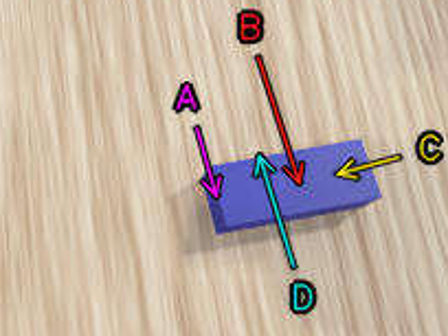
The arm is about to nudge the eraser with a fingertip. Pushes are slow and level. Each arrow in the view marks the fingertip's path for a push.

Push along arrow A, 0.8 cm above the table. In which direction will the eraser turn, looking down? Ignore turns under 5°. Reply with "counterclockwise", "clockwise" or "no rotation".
counterclockwise
